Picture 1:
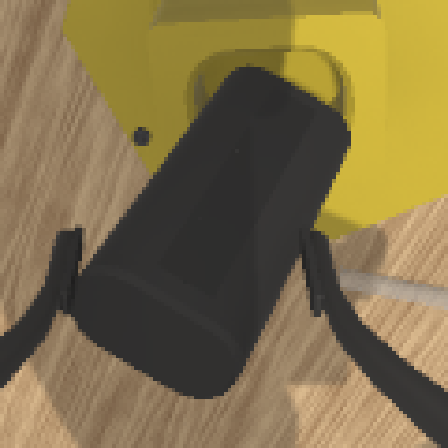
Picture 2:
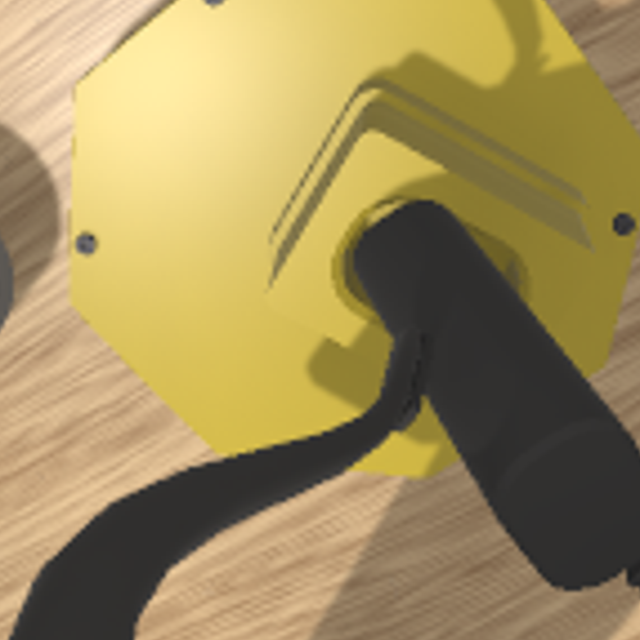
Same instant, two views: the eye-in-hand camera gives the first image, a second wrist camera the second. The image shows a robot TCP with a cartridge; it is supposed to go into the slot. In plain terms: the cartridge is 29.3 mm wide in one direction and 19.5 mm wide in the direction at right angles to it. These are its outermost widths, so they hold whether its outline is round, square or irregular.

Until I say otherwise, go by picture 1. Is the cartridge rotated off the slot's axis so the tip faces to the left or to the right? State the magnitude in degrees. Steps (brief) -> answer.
Tip at (283, 121)
50 mm back along its center line: (191, 273)
If it were straight, that would be at (276, 256)
The difference has a component of 84.5 px to the left
At about 6.16 px/mm, that's 84.5 / 6.16 = 13.7 mm
Its back end leans asin(13.7 / 50) = 16° that way, so its tip points to the right
So: 16 degrees right

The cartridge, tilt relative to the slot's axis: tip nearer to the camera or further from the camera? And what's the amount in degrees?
7 degrees nearer

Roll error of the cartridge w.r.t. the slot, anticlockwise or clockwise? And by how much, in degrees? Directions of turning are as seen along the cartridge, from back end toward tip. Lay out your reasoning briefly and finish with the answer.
Across its tip, its midline runs from (226, 87) to (340, 154)
Matched to the slot, that would run from (221, 115) to (347, 127)
So it's rolled about 29° clockwise
So: 29 degrees clockwise

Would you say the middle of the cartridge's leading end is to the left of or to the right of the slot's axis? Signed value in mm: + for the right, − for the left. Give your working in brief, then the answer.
Tip at (283, 121), slot at (269, 104)
Gap along the axis ≈ 4.0 mm
Pushed straight in, it lands at (283, 112)
Its miss has a component of 14.4 px to the right
Scale that way ≈ 4.77 px/mm
Offset = 14.4 / 4.77 = 3.0 mm
So: 3.0

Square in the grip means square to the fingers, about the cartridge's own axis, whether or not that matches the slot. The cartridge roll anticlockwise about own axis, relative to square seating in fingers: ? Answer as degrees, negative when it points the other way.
-21

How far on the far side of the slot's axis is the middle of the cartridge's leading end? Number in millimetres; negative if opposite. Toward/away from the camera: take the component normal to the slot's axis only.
1.7
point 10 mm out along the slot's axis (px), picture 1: (268, 125)
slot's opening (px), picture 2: (431, 280)
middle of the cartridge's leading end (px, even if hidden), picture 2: (424, 273)
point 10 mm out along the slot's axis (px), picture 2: (433, 305)
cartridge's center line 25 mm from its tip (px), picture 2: (474, 348)
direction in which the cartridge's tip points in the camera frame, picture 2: [-0.38, -0.49, 0.78]
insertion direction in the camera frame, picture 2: [-0.10, -0.45, 0.89]
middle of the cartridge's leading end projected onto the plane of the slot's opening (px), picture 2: (423, 264)

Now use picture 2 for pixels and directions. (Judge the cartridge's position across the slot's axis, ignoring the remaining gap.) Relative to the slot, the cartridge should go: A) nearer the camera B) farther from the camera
B
